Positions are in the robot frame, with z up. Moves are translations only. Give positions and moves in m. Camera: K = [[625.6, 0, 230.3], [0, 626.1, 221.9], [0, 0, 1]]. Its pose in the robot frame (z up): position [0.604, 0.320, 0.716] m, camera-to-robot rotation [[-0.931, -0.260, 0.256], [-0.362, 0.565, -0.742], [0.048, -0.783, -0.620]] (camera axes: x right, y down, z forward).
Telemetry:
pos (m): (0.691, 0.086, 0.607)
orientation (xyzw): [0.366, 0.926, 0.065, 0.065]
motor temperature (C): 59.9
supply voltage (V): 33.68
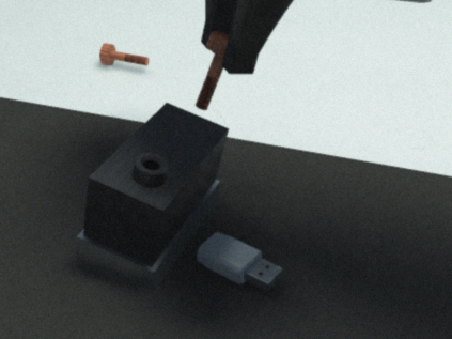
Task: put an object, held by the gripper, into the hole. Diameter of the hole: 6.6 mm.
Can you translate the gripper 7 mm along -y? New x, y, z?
(0.691, 0.079, 0.607)

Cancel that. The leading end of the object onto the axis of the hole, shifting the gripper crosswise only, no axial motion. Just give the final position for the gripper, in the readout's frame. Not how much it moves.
(0.692, 0.130, 0.607)
